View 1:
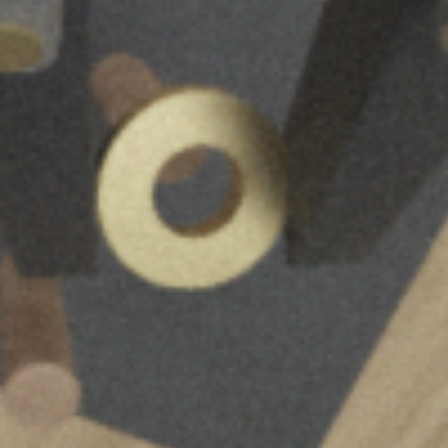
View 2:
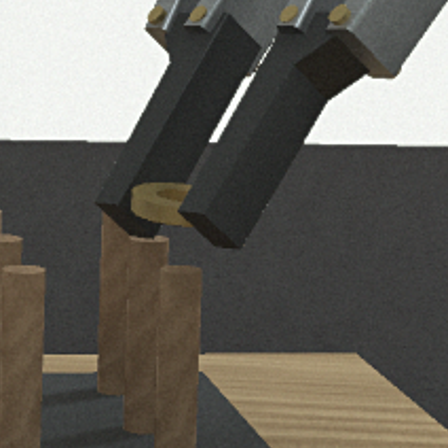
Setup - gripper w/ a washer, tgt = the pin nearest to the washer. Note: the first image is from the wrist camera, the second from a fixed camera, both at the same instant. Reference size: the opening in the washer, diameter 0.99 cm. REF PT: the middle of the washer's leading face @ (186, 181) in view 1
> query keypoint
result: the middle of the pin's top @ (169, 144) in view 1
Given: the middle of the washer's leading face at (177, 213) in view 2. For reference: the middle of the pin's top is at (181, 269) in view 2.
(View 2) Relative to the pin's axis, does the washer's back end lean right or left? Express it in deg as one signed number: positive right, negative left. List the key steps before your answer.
Leading end at (177, 213)
10 mm back along its center line: (182, 168)
If it were straight, that would be at (179, 167)
The difference has a component of 3.1 px right
At about 4.67 px/mm, that's 3.1 / 4.67 = 0.7 mm
Its back end leans asin(0.7 / 10) = 4° that way, so its leading end points left
=> 4
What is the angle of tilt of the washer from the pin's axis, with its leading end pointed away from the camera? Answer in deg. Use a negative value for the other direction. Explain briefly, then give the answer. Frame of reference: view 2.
If it were straight, the washer would be seen about 80° from end-on
It's seen about 75° from end-on
Its back end leans 80 - 75 = 5° closer to the camera, so its leading end points farther from the camera
=> 5
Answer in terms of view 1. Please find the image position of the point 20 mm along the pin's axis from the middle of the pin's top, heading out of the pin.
(205, 189)
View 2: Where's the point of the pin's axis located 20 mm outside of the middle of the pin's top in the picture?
(184, 177)
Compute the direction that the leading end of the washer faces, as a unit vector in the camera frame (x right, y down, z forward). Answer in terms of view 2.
[-0.08, 0.98, 0.19]
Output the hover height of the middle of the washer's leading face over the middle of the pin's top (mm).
12.2 mm
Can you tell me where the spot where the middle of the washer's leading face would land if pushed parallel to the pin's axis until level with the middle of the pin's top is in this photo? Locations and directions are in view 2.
(175, 269)
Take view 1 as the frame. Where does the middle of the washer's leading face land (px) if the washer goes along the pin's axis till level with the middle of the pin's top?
(166, 155)
